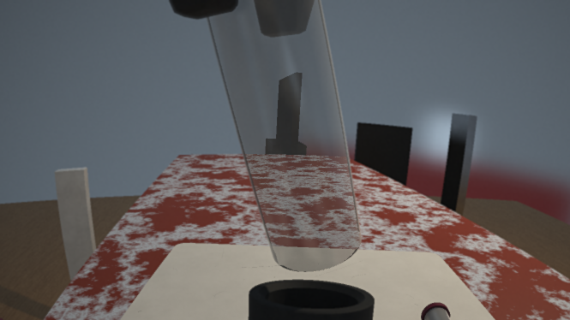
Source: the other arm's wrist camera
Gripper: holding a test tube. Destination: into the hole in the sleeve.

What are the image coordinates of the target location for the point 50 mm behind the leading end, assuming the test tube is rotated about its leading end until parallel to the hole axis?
(327, 73)
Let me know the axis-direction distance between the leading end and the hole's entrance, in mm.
12.9 mm
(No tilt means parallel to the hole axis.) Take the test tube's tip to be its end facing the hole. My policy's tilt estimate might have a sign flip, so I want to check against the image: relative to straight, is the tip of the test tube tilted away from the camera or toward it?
The tip is tilted away from the camera.
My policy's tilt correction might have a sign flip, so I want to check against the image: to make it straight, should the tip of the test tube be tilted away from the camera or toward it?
The tip should be tilted toward the camera.
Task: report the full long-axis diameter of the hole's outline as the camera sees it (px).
94 px
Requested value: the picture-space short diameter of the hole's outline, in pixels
24 px
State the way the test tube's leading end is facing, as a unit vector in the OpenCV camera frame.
[0.19, 0.81, 0.55]
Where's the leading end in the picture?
(316, 246)
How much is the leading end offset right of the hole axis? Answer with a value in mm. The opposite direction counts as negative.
0.6
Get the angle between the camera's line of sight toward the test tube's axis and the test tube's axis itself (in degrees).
57°
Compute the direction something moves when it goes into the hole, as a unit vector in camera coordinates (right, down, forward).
[-0.06, 0.99, 0.14]
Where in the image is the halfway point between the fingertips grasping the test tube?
(251, 24)
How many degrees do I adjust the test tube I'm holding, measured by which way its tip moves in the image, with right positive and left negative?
-14°
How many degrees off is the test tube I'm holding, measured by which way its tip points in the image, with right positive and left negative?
14°
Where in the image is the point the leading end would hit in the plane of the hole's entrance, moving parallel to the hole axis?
(314, 291)
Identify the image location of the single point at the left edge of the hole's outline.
(265, 290)
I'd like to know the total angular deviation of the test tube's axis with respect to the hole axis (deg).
30°
